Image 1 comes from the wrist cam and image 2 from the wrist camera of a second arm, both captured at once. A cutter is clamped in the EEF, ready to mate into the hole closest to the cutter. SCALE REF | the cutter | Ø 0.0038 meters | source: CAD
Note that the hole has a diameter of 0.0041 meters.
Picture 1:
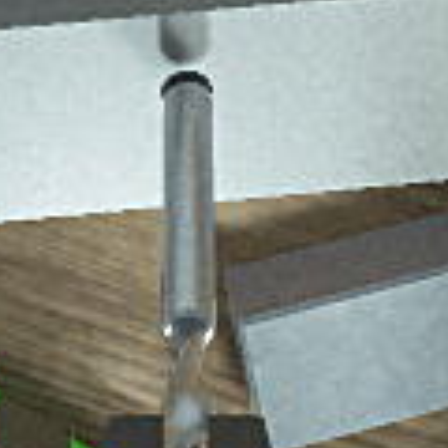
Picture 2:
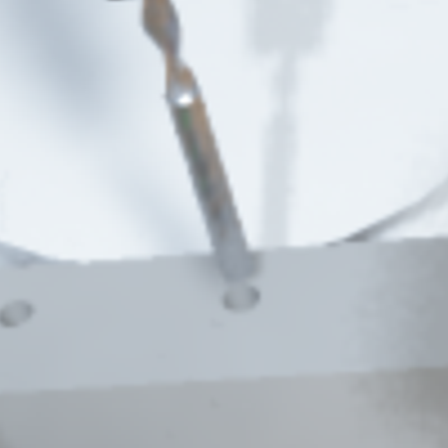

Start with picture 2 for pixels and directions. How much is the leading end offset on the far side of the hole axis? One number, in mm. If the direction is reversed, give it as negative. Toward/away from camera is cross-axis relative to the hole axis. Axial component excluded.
1
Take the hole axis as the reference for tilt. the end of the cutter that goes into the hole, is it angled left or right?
right
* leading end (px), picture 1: (188,98)
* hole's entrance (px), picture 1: (186,90)
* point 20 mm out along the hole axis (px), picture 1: (204,268)
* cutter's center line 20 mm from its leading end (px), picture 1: (188,280)
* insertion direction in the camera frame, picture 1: [-0.06, -0.58, 0.81]
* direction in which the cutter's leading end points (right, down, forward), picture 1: [0.00, -0.58, 0.81]
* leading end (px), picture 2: (238,272)
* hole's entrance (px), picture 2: (241,298)
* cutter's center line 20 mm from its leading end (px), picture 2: (193,128)
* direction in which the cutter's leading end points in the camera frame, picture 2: [0.25, 0.83, 0.50]
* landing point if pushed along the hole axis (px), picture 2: (242,289)
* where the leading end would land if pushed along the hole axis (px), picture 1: (185,77)
